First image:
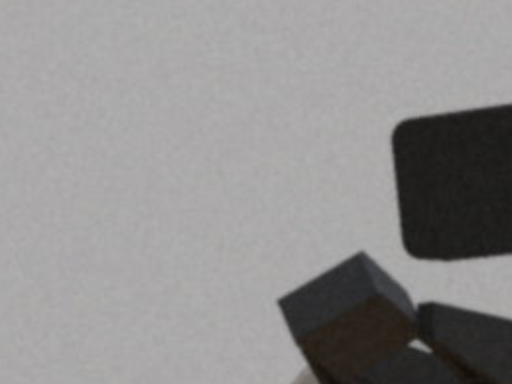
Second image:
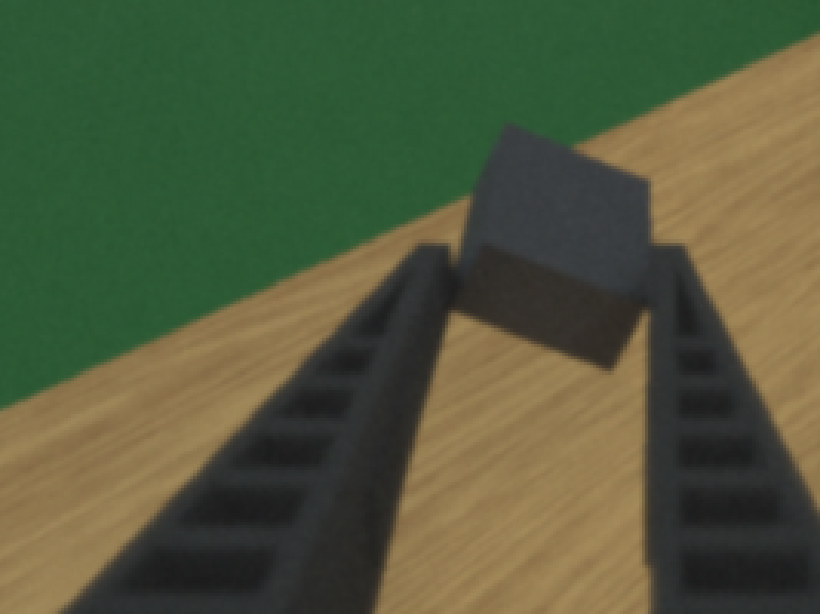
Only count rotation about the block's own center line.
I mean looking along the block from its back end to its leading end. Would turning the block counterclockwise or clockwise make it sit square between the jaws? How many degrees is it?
25° counterclockwise
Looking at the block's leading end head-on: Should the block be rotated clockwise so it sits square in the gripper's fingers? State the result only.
Yes
